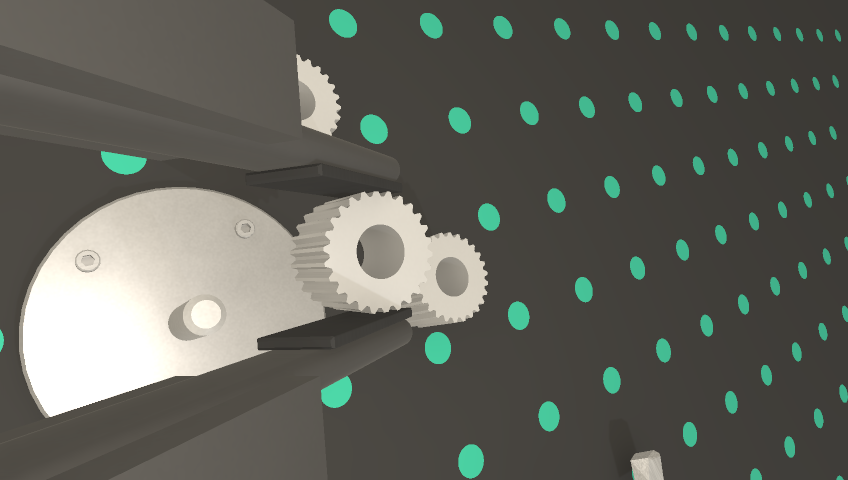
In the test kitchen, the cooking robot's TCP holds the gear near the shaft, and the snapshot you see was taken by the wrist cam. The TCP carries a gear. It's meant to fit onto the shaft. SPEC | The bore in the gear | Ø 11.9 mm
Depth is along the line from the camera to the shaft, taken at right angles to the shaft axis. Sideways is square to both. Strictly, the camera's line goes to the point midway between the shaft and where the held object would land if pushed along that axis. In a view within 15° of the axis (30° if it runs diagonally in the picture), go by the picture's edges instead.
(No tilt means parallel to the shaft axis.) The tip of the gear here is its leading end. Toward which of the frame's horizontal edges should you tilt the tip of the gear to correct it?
Toward the bottom edge

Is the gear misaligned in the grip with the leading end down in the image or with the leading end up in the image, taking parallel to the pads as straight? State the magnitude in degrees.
0°

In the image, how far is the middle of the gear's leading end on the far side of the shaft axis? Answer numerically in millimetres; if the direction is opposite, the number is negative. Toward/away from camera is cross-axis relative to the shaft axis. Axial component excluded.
+34.0
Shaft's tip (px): (206, 314)
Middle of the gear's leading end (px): (342, 254)
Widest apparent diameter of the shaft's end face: 30 px
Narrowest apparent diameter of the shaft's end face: 28 px
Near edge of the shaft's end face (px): (192, 320)

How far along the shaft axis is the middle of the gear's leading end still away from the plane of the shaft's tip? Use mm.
Unclear when looking along the axis: probably 0 to 12 mm. A look from the side would settle it.
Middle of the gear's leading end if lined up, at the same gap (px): (208, 313)
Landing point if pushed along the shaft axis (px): (338, 256)
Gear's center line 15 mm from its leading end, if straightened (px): (370, 242)
